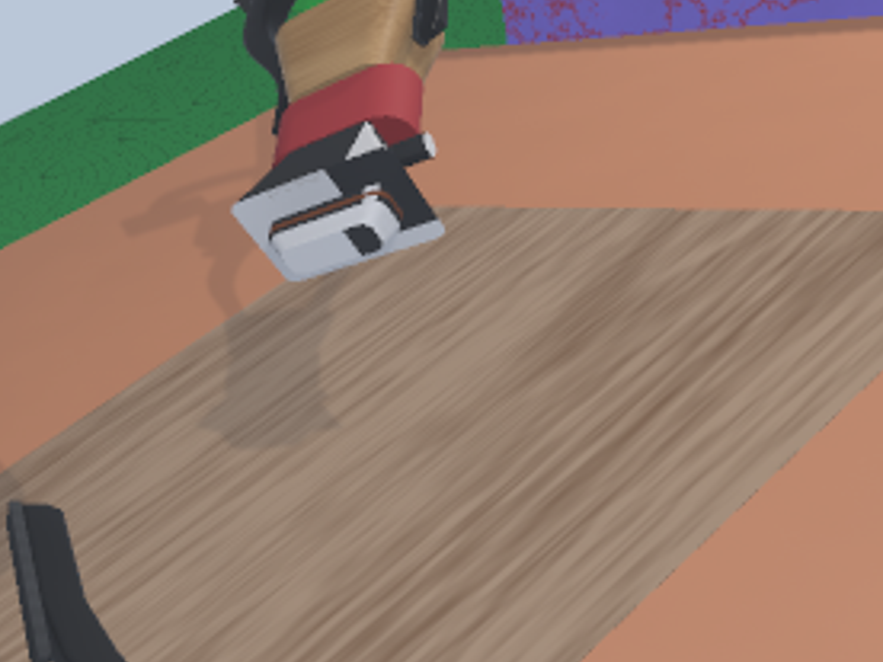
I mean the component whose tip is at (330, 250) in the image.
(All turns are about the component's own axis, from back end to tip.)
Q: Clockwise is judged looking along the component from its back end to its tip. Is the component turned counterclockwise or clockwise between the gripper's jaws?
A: Counterclockwise
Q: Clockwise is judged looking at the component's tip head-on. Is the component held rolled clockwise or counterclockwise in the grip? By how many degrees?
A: Clockwise, 13°
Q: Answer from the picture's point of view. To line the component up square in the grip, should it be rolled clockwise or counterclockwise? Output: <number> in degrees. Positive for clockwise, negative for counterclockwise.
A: -13
